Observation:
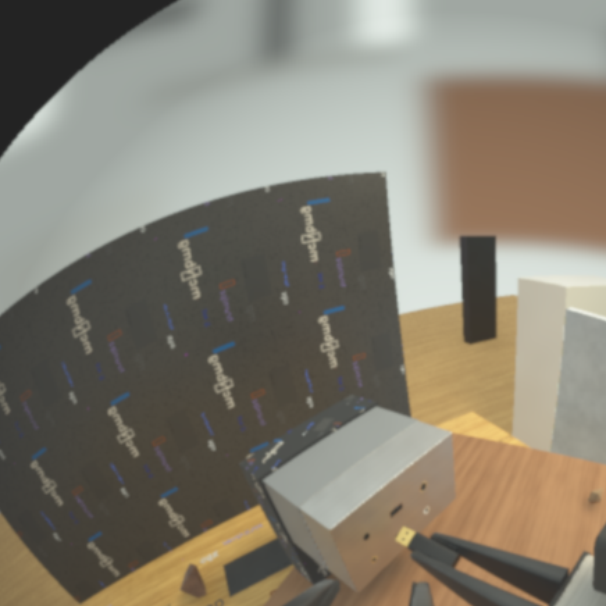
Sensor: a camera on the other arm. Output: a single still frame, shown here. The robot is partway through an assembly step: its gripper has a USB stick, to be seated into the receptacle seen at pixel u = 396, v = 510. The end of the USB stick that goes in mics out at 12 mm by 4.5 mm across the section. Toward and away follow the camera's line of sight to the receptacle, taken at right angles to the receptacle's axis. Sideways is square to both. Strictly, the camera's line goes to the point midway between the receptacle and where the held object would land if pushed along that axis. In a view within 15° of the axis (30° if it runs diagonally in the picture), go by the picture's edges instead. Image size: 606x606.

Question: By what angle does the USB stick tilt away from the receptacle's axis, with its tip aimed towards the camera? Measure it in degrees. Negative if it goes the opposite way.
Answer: 5

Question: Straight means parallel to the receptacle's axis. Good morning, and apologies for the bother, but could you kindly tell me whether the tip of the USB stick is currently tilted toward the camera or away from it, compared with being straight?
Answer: Toward

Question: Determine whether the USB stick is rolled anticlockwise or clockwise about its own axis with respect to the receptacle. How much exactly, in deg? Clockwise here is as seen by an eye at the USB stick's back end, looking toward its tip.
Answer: Unclear from this view: somewhere between 5° anticlockwise and 41° anticlockwise. A closer look or another angle would help.

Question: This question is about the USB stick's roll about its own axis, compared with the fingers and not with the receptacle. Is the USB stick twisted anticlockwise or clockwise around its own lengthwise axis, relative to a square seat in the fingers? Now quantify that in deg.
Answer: Hard to tell from this view: probably between 21° anticlockwise and 56° anticlockwise. I'd look again from closer, or from another side.

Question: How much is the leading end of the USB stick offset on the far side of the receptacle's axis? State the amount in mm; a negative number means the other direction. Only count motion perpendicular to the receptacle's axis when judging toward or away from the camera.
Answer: 6.2

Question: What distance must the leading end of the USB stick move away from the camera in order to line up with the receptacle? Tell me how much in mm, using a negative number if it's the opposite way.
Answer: -6.2

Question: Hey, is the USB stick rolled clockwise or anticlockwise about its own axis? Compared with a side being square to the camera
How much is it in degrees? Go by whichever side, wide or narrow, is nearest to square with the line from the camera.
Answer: Unclear from this view: probably between 11° clockwise and 24° anticlockwise. A closer look or another angle would help.

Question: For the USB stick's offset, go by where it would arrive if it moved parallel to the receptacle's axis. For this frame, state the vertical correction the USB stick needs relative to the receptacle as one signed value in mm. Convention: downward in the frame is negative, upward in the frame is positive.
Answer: +13.9 mm

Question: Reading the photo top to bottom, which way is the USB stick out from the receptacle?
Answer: Toward the bottom
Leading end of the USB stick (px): [400, 533]
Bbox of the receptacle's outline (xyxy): [390, 502, 402, 517]
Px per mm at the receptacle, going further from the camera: 0.8
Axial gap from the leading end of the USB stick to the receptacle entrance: 8.8 mm
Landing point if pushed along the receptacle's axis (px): [391, 528]
